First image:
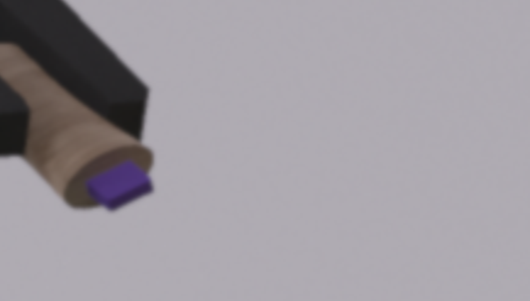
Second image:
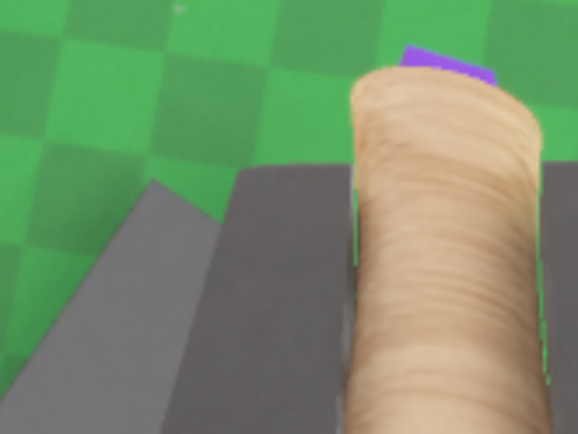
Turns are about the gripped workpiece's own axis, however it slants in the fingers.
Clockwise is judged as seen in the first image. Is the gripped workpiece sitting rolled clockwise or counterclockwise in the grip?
counterclockwise
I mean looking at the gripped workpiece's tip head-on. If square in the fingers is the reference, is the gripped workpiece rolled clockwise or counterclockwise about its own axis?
counterclockwise
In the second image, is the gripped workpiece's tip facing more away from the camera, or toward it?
away
